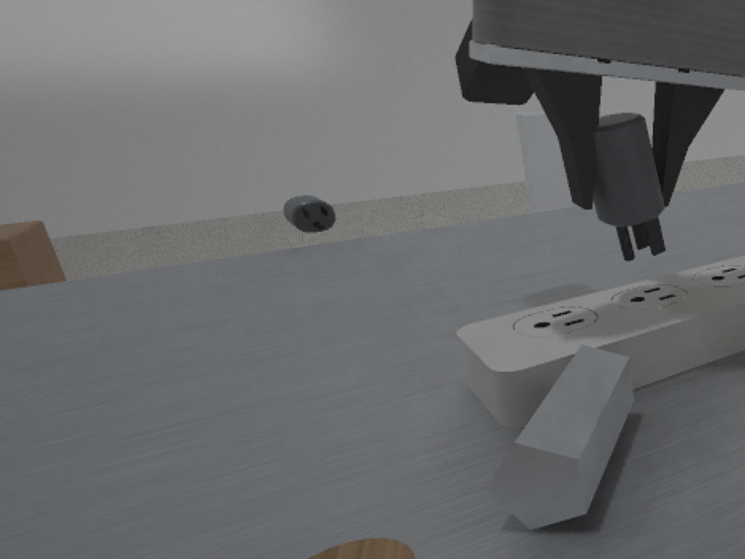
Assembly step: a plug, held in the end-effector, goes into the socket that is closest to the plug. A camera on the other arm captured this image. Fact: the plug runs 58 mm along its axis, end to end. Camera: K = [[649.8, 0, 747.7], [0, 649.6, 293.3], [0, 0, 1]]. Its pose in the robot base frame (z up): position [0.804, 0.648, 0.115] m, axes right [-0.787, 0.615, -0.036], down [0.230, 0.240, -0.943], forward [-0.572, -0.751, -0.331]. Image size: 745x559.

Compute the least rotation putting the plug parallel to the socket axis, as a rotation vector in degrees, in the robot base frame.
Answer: [0, -9, 0]
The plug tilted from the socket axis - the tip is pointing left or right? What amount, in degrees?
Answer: Right, 8 degrees
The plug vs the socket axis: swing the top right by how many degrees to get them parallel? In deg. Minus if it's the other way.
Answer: +8
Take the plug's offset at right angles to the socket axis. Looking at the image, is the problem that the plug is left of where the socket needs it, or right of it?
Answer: It's left of it.
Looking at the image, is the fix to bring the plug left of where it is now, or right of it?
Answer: The fix is to bring it right.
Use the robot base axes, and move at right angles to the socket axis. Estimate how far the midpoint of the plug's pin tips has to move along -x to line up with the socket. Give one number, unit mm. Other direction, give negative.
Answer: +1.1
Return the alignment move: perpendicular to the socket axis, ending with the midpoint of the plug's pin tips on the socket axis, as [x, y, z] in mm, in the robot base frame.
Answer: [-1.1, 1.6, 0.0]
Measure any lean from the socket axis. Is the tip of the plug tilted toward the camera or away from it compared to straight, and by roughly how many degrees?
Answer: Away from the camera, 5°
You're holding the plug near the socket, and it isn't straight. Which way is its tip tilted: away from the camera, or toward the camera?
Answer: away
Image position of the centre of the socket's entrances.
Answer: (649, 296)
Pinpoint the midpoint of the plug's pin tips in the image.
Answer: (641, 254)
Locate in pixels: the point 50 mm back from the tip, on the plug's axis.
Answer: (613, 139)
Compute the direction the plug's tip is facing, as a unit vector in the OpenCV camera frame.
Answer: [0.15, 0.89, 0.42]
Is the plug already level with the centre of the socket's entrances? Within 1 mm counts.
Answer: No
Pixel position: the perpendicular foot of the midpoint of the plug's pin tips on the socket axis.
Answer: (645, 254)
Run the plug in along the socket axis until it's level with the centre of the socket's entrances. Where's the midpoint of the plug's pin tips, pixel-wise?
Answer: (645, 296)
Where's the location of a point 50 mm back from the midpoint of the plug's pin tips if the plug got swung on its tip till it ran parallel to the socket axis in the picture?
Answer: (630, 136)
